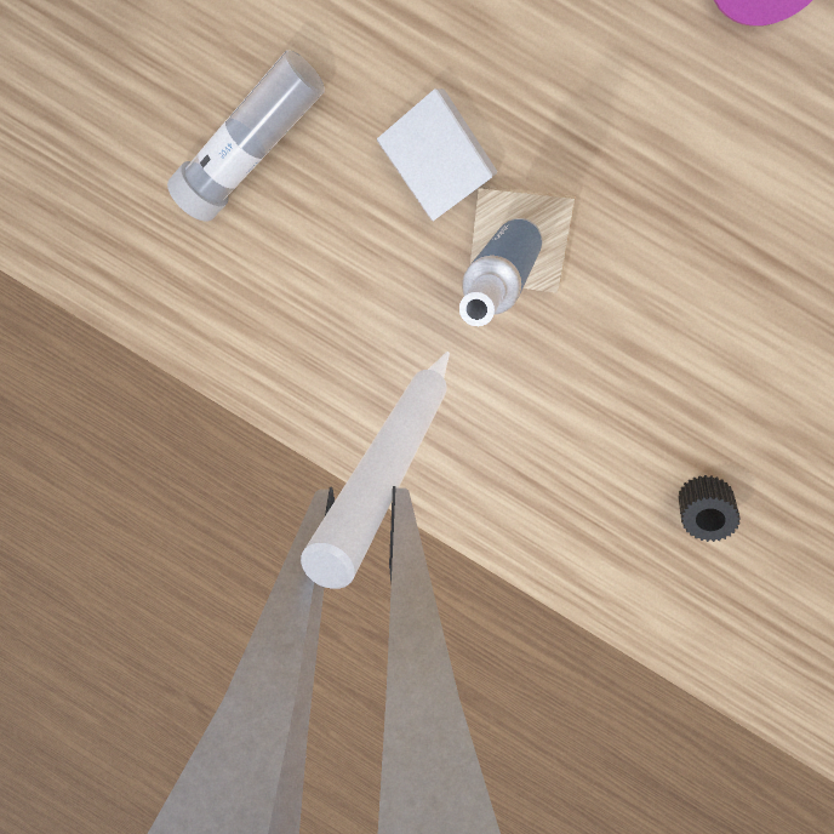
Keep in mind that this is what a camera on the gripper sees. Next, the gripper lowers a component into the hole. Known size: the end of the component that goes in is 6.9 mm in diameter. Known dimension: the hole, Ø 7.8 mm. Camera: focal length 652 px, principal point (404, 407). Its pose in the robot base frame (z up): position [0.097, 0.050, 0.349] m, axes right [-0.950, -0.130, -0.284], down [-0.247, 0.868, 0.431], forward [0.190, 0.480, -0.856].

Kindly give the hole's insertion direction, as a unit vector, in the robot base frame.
[0.00, 0.00, -1.00]

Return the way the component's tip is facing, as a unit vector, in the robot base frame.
[0.02, 0.00, -1.00]

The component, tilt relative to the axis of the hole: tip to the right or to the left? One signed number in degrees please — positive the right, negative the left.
-1.3

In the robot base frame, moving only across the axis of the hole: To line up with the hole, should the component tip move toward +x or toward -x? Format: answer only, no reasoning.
-x

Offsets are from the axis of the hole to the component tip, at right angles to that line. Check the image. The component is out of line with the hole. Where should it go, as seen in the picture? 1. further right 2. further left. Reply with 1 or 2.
1

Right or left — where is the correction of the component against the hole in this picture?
Right

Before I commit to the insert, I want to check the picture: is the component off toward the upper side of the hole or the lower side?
It's off toward the lower side in the picture.

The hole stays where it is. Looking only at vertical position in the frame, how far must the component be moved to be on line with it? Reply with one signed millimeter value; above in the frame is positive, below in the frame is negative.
+1.9 mm

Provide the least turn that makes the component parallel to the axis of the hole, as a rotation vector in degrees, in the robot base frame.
[0, 1, 0]
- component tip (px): (447, 353)
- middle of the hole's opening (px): (476, 309)
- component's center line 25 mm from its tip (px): (428, 386)
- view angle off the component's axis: 24.5 deg
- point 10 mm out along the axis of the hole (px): (471, 318)
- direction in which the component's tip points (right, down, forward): [0.26, -0.43, 0.86]
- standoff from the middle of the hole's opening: 39.9 mm
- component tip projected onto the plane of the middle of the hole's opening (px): (472, 314)
